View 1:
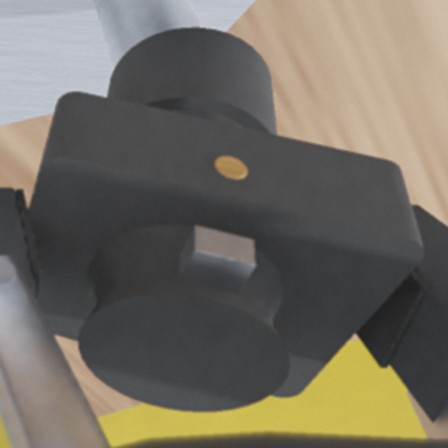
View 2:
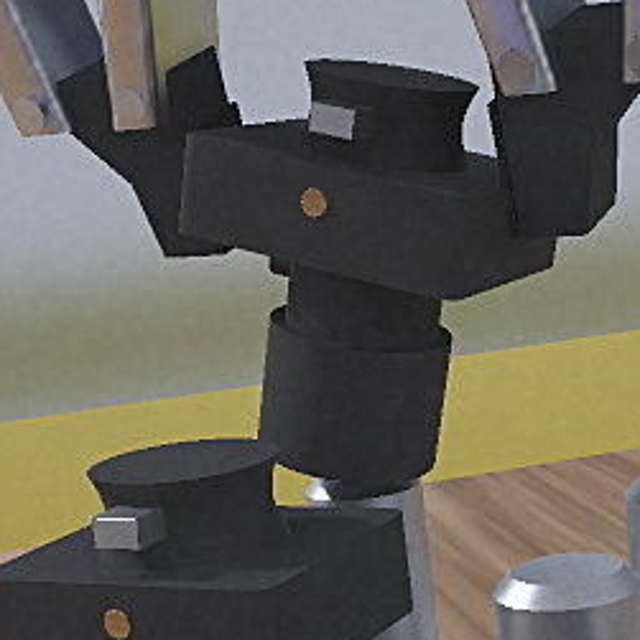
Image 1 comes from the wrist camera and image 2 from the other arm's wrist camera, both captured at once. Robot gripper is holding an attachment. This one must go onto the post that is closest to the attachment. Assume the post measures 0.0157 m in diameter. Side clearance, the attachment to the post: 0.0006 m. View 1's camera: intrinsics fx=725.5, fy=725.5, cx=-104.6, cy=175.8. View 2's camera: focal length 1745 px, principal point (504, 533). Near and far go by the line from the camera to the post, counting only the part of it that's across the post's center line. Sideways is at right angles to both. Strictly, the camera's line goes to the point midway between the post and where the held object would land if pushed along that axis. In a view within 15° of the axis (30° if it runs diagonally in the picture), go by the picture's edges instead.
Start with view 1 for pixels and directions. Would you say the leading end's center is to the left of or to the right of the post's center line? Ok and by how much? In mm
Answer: 2 mm right
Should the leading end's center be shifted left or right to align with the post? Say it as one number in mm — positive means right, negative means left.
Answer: -2
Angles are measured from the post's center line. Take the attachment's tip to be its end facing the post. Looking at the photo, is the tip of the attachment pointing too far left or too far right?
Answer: It's pointing too far right.
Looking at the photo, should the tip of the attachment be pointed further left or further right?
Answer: It should be pointed further left.
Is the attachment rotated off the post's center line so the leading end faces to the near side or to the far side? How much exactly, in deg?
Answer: 8° to the far side
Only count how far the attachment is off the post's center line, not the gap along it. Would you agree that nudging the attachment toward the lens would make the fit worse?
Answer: Yes
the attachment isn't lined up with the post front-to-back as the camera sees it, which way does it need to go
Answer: back, away from the camera
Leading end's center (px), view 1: (186, 92)
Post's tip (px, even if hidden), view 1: (173, 91)
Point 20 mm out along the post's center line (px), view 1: (206, 179)
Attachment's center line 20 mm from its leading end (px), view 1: (184, 177)
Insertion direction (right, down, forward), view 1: [0.04, -0.70, 0.71]
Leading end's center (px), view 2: (346, 453)
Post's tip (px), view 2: (361, 471)
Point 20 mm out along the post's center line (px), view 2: (344, 323)
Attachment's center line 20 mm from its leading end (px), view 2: (364, 307)
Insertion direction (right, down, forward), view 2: [0.09, 0.96, 0.26]
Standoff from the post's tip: 3 mm
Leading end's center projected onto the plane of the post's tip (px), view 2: (349, 475)
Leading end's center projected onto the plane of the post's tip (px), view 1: (182, 79)
